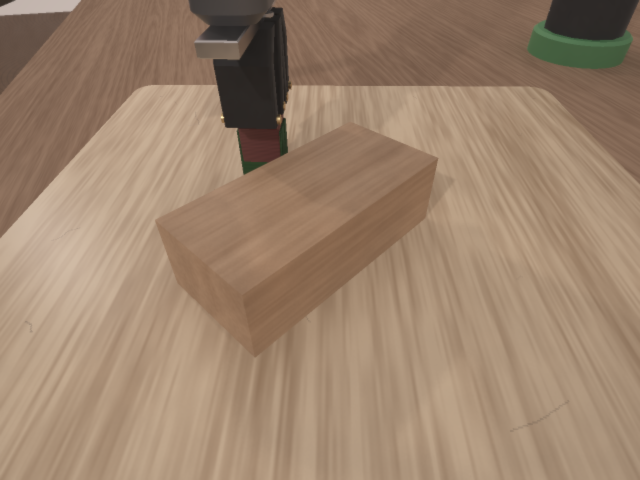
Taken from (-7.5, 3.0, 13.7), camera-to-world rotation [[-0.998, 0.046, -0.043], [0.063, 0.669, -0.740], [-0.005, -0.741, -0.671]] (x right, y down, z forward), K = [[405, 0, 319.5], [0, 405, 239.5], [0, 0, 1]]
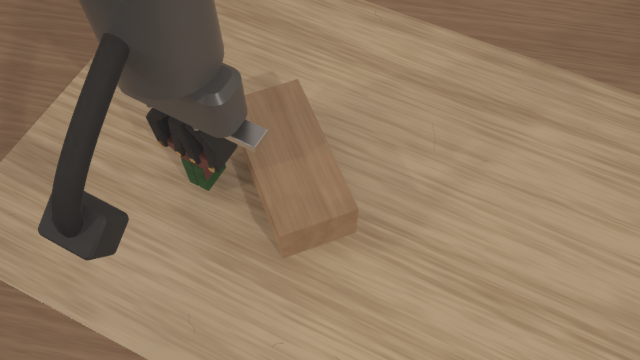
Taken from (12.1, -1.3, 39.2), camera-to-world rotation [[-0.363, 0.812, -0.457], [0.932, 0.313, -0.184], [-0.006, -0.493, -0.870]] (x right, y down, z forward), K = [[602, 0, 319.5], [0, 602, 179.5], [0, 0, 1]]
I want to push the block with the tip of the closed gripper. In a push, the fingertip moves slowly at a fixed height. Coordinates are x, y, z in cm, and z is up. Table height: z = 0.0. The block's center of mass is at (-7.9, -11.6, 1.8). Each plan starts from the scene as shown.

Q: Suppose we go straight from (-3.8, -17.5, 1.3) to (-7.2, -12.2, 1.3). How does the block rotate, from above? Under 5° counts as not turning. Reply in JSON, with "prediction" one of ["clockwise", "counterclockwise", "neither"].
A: {"prediction": "neither"}

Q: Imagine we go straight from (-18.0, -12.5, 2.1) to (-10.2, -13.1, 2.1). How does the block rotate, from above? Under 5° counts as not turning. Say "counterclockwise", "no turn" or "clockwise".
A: counterclockwise

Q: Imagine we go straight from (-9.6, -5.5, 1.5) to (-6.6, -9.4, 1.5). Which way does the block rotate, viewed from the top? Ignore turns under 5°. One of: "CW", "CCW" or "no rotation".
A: CW

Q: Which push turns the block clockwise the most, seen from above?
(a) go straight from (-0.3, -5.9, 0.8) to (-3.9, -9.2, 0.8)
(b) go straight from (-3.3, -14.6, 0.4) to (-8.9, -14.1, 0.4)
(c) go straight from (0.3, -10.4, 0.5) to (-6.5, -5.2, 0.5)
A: (b)

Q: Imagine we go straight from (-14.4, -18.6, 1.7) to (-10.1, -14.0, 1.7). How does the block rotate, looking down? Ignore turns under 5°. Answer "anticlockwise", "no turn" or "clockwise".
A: no turn

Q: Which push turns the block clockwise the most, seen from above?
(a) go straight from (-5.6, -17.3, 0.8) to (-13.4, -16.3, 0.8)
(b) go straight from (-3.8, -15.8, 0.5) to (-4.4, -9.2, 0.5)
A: (a)

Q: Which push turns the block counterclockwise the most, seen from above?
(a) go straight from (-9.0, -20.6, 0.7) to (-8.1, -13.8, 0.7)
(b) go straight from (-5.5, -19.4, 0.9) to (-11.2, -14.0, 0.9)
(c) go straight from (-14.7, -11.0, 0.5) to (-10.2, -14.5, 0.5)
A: (c)

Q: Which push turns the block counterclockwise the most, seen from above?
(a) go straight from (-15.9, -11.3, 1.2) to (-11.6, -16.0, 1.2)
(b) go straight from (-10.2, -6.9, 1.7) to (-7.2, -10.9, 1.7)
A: (a)
